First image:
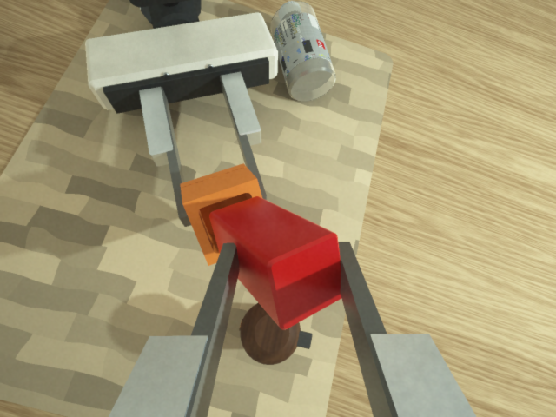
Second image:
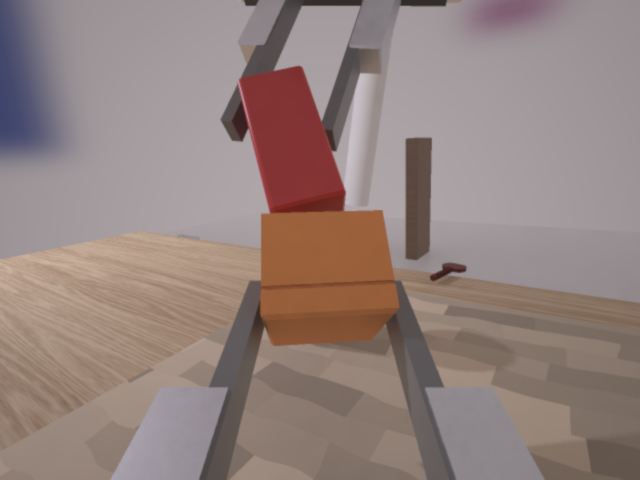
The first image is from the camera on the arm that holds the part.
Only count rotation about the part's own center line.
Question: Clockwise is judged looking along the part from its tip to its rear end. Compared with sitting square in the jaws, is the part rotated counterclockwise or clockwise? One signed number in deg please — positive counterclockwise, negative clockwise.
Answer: -10
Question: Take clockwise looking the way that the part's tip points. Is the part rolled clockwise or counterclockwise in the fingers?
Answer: counterclockwise
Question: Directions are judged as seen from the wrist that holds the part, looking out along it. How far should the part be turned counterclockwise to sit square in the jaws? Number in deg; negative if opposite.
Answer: -10
